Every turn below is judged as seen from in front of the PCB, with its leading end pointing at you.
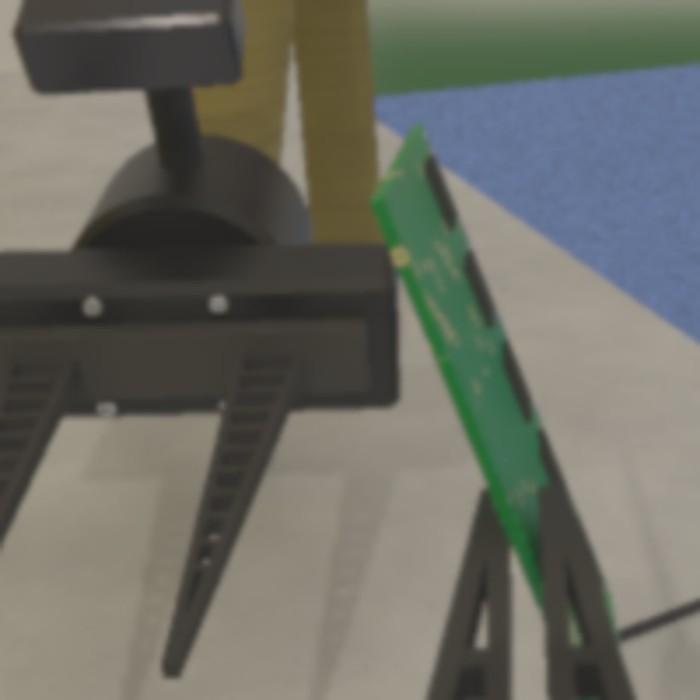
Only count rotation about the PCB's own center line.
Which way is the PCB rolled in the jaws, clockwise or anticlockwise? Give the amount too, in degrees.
19 degrees clockwise
